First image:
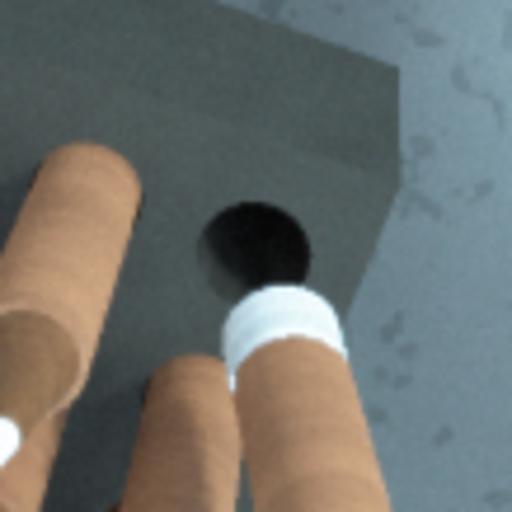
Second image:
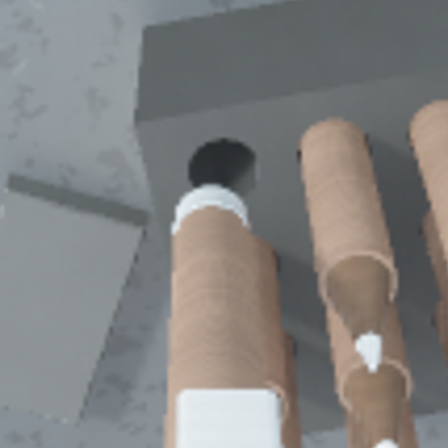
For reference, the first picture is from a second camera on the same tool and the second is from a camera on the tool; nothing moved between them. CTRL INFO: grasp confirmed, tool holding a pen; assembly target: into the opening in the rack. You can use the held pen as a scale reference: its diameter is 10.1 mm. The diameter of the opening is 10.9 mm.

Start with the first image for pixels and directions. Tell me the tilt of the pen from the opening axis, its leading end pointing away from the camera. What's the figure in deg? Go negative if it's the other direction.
-5
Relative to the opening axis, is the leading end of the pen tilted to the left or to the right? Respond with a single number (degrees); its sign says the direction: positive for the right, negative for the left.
-10
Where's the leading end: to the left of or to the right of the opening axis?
Right
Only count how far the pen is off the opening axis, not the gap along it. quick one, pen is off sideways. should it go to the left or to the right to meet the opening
to the left
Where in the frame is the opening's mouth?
(253, 255)
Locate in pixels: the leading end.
(278, 331)
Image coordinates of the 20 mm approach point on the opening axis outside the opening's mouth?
(240, 341)
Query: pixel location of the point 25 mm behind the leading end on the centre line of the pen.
(318, 492)
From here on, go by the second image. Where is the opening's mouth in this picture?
(223, 171)
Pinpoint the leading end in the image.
(211, 219)
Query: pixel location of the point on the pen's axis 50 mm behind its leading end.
(216, 372)
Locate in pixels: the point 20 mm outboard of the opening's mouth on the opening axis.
(226, 238)
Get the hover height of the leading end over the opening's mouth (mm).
19 mm
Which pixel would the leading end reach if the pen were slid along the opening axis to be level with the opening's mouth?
(210, 156)
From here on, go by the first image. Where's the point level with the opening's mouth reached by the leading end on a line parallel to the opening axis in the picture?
(287, 251)
